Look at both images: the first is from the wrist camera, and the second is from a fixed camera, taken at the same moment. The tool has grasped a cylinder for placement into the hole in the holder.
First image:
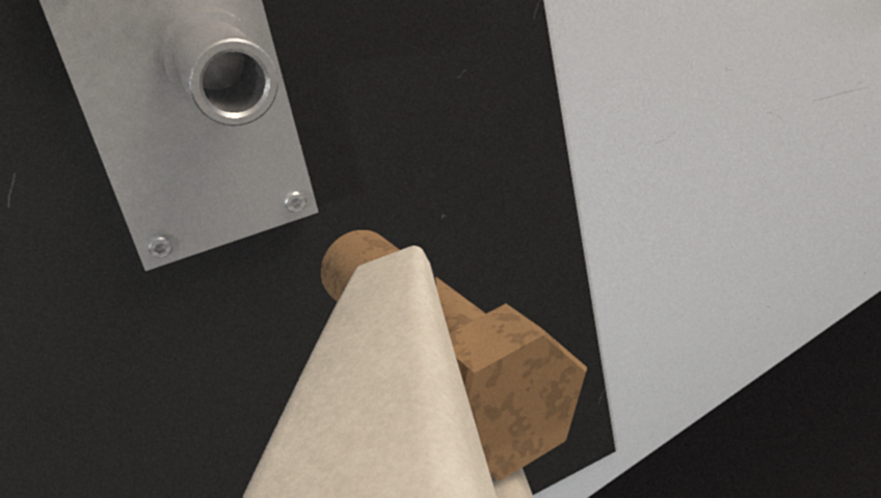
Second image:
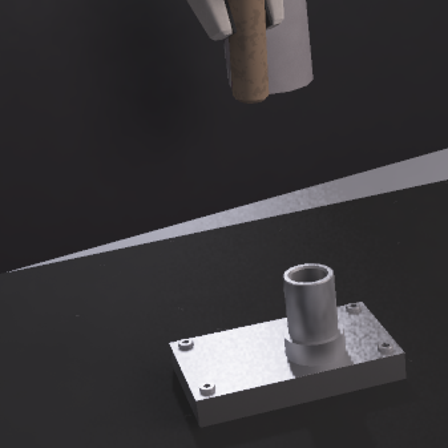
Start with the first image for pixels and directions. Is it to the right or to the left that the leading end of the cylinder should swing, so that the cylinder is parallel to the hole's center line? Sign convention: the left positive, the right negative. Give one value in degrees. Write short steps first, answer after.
Leading end at x=353, y=263
30 mm back along its center line: x=448, y=344
If it were straight, that would be at x=430, y=360
The difference has a component of 18.8 px to the right
At about 7.57 px/mm, that's 18.8 / 7.57 = 2.5 mm
Its tail end leans asin(2.5 / 30) = 5° that way, so its leading end points to the left
Answer: -5
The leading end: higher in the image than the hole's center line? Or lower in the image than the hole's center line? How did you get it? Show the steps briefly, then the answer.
Leading end at x=353, y=263, hole at x=235, y=83
Gap along the axis ≈ 66.2 mm
Pushed straight in, it lands at x=256, y=141
Its miss has a component of 60.4 px toward the bottom of the picture
Scale that way ≈ 4.56 px/mm
Offset = 60.4 / 4.56 = 13.2 mm
Answer: Lower
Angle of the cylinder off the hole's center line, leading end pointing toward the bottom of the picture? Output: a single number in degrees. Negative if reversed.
3
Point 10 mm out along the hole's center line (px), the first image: x=245, y=94
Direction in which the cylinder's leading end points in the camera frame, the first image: [-0.48, -0.32, 0.82]
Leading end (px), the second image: x=251, y=98
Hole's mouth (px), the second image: x=308, y=273
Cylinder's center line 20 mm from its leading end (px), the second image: x=247, y=37
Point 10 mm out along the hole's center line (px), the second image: x=305, y=248
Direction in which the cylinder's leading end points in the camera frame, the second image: [-0.02, 0.82, 0.57]
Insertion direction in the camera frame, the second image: [0.05, 0.86, 0.51]
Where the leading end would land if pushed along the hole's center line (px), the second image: x=272, y=282
